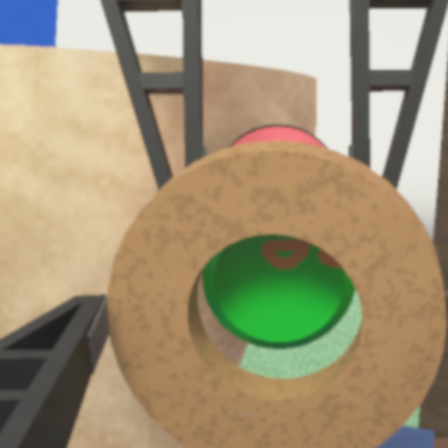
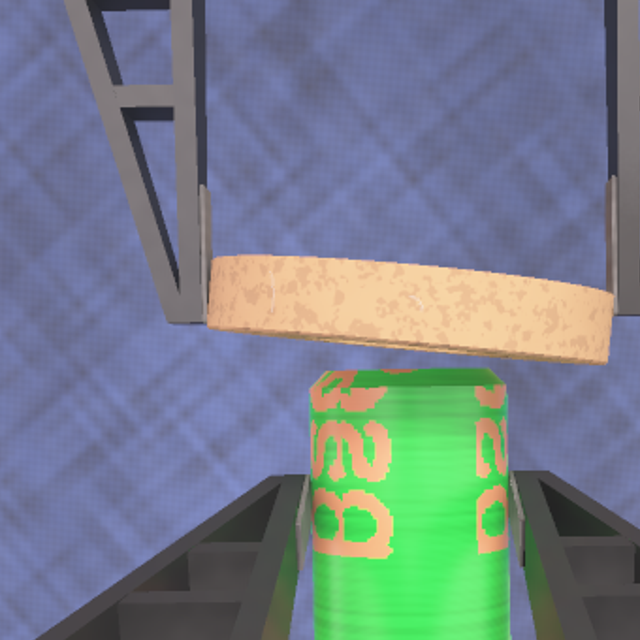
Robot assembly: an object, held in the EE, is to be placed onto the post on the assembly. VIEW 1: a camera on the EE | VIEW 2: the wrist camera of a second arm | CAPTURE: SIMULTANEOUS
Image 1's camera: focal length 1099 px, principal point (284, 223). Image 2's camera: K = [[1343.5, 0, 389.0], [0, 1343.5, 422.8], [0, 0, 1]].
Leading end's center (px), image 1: (280, 300)
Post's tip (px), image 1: (279, 281)
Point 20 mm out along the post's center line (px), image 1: (280, 328)
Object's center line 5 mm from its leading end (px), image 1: (276, 311)
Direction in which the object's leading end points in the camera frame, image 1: [0.10, -0.25, 0.96]
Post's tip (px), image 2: (407, 369)
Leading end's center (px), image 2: (406, 347)
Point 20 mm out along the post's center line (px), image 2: (404, 200)
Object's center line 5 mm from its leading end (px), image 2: (410, 305)
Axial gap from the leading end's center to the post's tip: 0.0027 m
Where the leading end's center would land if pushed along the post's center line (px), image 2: (407, 370)
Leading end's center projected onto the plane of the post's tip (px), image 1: (280, 294)
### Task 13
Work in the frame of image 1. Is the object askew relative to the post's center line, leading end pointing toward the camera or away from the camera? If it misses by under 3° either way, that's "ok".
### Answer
ok
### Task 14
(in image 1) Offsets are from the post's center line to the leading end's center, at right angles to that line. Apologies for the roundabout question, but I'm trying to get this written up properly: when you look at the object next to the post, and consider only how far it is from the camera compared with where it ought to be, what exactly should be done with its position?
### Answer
Move it closer to the camera
